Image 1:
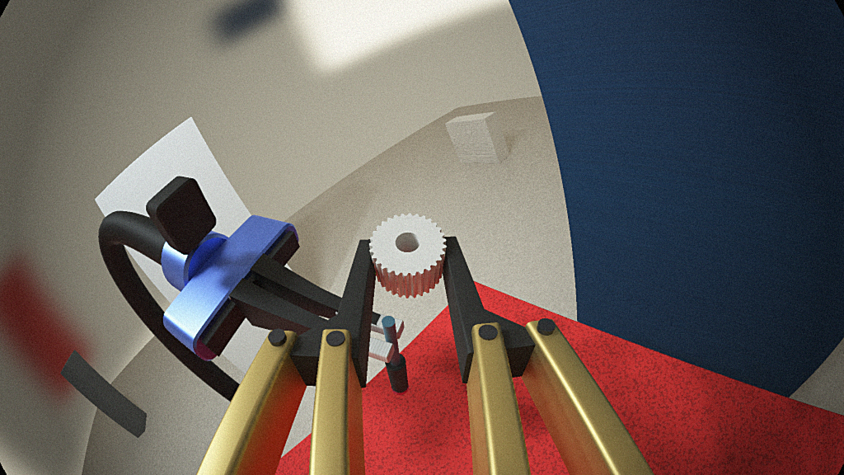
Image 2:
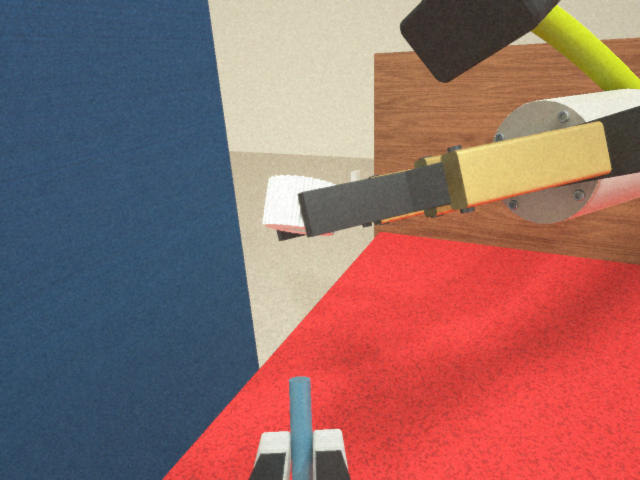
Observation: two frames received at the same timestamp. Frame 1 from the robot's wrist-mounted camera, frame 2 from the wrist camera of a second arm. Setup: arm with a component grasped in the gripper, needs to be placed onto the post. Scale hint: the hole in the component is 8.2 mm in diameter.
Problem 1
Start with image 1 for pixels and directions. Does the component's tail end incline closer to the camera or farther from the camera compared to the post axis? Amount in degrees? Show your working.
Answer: If it were straight, the component would be seen about 41° from end-on
It's seen about 31° from end-on
Its tail end leans 41 - 31 = 10° closer to the camera, so its leading end points farther from the camera
So: 10° closer

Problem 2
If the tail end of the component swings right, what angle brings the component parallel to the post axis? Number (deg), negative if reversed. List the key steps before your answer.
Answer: Leading end at [409, 267]
10 mm back along its center line: [408, 252]
If it were straight, that would be at [408, 248]
The difference has a component of 0.7 px left
At about 2.87 px/mm, that's 0.7 / 2.87 = 0.2 mm
Its tail end leans asin(0.2 / 10) = 1° that way, so its leading end points right
So: 1

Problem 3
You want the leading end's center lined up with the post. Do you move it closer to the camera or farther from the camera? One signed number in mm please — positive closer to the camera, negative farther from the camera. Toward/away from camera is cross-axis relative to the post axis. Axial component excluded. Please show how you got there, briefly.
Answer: Image 1: leading end at [409, 267], post at [388, 321]
Image 2: leading end at [298, 230], post at [299, 379]
Let g be the gap along the axis, d the offset away from image 1's camera, and s the offset to the right in image 1
s ≈ 11.3 mm
In image 1 it looks 18.5 mm out along the axis: 0.52 g + 0.85 d - 0.06 s = 18.5
In image 2 it looks 49.5 mm out along the axis: 0.96 g - 0.12 d + 0.26 s = 49.5
Solving: g = 47.7 mm, d = -6.6 mm
So: -6.6

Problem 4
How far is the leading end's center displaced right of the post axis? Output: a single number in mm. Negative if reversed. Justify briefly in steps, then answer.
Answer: Leading end at [409, 267], post at [388, 321]
Gap along the axis ≈ 47.8 mm
Pushed straight on, it lands at [411, 329]
Its miss has a component of 22.3 px right
Scale that way ≈ 1.98 px/mm
Offset = 22.3 / 1.98 = 11.3 mm
So: 11.3
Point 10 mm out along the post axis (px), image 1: [386, 310]
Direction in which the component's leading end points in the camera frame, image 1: [-0.01, 0.59, 0.81]
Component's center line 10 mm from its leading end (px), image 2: [302, 202]
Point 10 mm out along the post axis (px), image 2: [298, 347]
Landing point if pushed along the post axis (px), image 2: [303, 368]

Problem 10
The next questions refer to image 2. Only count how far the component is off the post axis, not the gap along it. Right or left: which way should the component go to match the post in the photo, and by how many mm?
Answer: Left, 1.2 mm

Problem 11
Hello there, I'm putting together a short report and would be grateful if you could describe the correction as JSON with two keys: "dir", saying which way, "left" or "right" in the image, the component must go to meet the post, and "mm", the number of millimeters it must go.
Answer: {"dir": "left", "mm": 1.2}
